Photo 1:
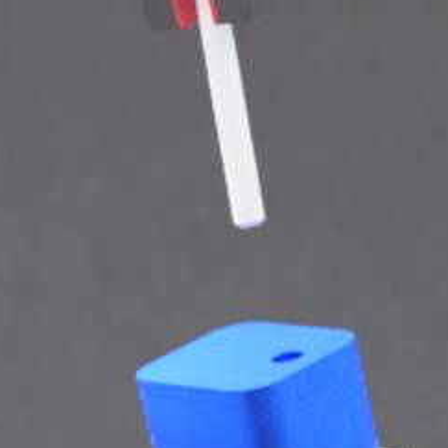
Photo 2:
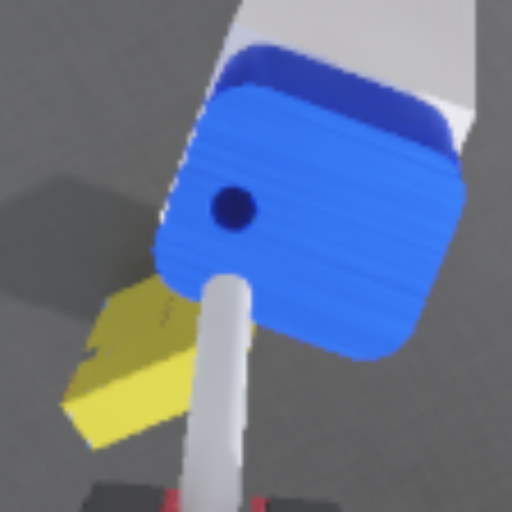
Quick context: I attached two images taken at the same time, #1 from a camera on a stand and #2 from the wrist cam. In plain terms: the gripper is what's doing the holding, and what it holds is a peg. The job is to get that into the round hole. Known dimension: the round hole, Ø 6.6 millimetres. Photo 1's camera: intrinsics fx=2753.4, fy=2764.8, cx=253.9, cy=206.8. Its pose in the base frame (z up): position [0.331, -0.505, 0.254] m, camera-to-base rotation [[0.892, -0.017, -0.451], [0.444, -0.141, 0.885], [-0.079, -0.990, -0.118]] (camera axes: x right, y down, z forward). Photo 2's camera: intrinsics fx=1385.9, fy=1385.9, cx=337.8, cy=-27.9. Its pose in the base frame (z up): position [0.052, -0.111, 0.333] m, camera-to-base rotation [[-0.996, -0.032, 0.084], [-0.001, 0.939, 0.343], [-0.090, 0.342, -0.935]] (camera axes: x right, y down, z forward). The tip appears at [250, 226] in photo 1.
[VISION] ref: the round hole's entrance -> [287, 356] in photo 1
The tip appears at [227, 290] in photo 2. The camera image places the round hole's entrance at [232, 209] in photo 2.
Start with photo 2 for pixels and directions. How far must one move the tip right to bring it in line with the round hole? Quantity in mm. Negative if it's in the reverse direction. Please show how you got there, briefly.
Tip at [227, 290], round hole at [232, 209]
Gap along the axis ≈ 28.0 mm
Pushed straight in, it lands at [247, 213]
Its miss has a component of 14.9 px right
Scale that way ≈ 6.89 px/mm
Offset = 14.9 / 6.89 = 2.2 mm
Answer: -2.2
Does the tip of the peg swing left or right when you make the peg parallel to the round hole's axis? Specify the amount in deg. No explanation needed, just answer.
Right, 6°
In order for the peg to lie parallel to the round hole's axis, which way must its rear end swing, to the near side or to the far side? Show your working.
If it were straight, the peg would be seen about 23° from end-on
It's seen about 34° from end-on
Its rear end leans 34 - 23 = 11° to the far side, so its tip points to the near side
Answer: Near side
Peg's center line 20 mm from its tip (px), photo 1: [233, 128]
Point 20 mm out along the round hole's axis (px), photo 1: [266, 263]
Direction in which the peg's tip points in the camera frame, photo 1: [0.17, 0.98, 0.05]
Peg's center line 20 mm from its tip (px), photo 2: [218, 393]
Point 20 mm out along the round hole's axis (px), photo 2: [217, 261]
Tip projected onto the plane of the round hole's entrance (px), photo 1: [279, 355]
